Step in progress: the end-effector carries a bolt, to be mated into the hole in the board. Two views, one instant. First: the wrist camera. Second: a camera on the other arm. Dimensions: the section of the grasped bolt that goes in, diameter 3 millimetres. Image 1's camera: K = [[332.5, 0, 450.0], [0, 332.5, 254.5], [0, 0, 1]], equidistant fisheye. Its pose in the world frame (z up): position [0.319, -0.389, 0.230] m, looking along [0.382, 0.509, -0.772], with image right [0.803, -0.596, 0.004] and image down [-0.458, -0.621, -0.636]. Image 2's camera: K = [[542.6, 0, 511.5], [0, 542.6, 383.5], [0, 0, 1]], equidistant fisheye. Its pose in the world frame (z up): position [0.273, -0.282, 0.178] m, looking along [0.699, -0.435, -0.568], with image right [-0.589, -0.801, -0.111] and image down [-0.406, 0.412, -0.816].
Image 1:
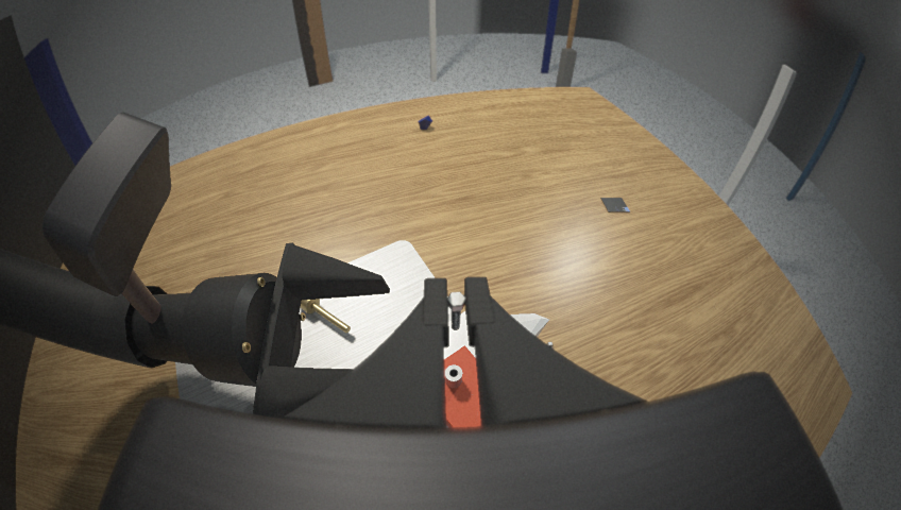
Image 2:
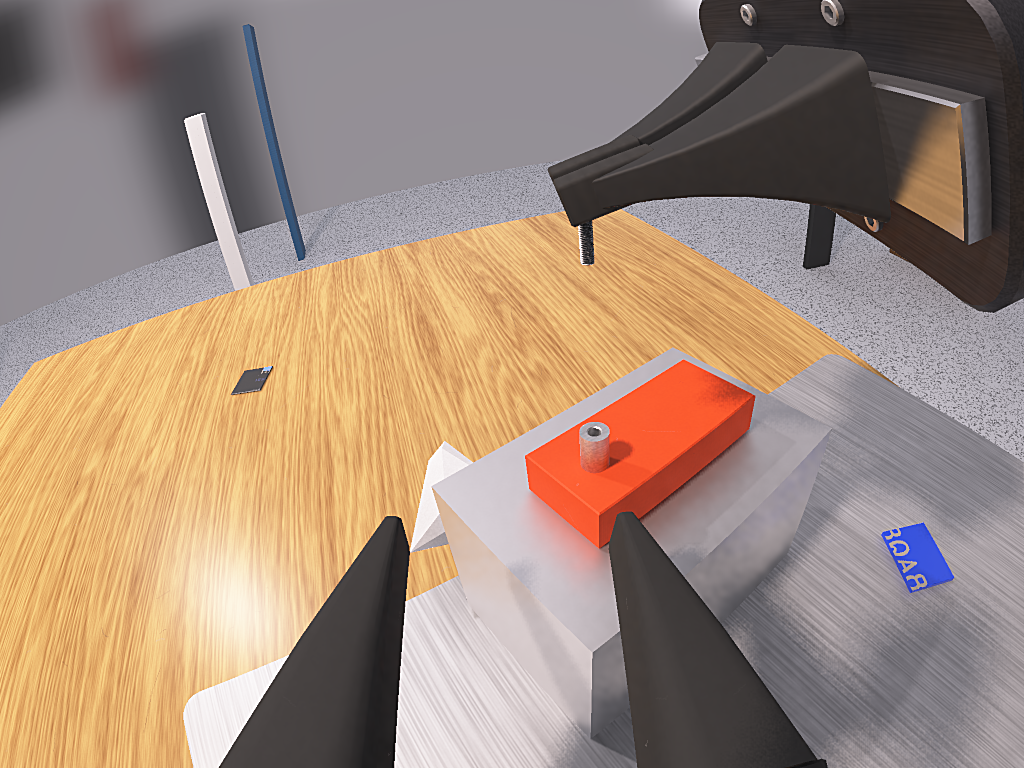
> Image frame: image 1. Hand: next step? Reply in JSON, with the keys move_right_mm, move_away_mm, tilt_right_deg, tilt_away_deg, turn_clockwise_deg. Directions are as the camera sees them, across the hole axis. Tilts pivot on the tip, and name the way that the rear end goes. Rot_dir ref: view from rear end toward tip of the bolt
{"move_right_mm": 0.0, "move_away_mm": -0.1, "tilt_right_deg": 0, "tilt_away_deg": 0, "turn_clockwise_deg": 0}

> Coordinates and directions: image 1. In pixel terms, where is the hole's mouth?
(453, 373)

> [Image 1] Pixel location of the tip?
(455, 326)

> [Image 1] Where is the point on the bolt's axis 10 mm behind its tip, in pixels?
(456, 310)

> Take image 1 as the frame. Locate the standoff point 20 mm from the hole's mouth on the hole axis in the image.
(454, 356)

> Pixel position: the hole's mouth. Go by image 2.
(594, 431)

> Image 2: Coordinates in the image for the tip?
(587, 263)

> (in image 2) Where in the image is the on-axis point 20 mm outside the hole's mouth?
(592, 363)

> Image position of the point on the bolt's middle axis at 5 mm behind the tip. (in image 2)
(586, 240)

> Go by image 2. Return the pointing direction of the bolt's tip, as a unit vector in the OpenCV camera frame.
[0.11, 0.82, 0.57]

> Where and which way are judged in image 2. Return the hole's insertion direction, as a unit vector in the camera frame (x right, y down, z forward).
[0.11, 0.82, 0.57]

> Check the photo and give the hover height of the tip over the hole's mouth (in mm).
45

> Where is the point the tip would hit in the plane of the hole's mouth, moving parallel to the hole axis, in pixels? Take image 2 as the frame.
(594, 431)

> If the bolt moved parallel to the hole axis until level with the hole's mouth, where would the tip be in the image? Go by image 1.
(453, 372)

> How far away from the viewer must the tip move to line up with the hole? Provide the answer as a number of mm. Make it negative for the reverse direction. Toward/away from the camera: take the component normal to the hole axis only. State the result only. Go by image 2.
0
